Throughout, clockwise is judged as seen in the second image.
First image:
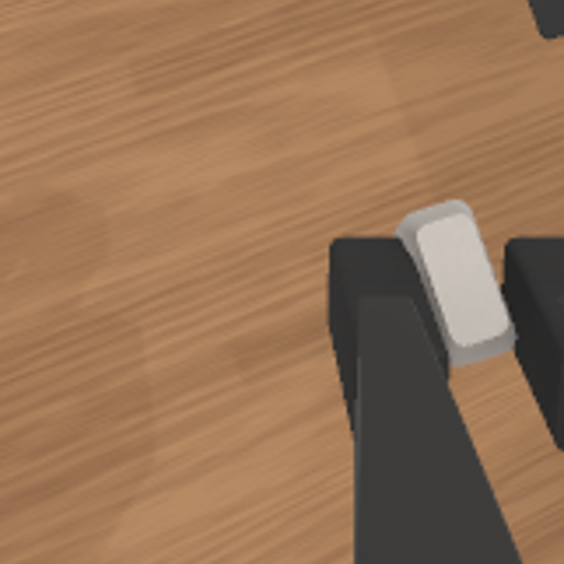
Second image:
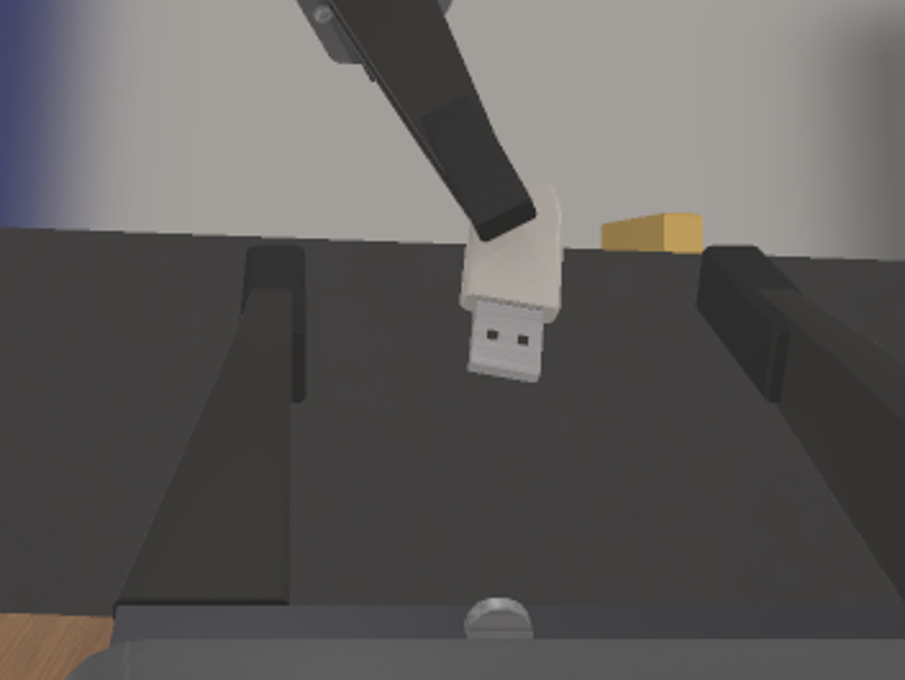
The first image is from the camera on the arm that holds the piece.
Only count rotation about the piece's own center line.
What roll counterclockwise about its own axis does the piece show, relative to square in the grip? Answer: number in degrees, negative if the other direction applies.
-17.2

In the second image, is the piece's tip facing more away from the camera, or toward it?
toward

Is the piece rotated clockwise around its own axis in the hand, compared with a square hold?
yes
